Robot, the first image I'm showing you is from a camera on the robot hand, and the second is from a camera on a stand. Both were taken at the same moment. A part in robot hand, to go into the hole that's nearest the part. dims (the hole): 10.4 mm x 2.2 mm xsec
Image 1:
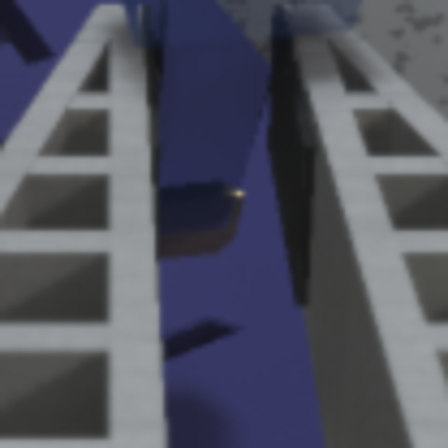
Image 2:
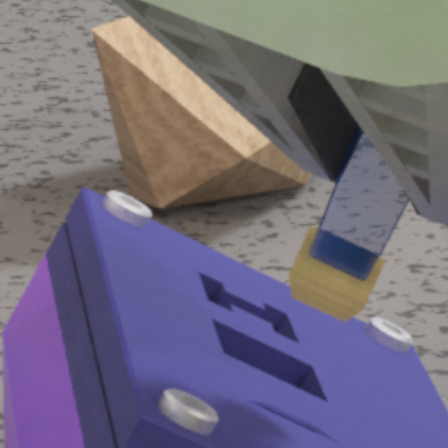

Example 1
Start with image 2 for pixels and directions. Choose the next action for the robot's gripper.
Swing the part's tail end 5 degrees to the right, pivoting on its tip. Turn it 20 degrees anticlockwise, as seen from its tail end. Move the part 0.003 m to the right and 0.001 m toward the viewer. Then push it straight in.
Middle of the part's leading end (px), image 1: (178, 252)
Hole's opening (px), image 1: (189, 338)
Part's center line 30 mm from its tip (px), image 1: (224, 11)
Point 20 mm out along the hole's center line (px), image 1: (236, 202)
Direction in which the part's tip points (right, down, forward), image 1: [-0.09, 0.69, 0.72]
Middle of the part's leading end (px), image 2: (319, 309)
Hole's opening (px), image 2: (292, 418)
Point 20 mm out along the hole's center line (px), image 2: (377, 266)
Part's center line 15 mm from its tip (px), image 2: (373, 189)
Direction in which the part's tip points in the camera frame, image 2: [-0.42, 0.91, 0.07]
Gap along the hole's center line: 0.012 m
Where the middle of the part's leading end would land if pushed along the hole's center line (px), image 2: (267, 402)
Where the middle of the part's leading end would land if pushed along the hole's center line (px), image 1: (152, 332)
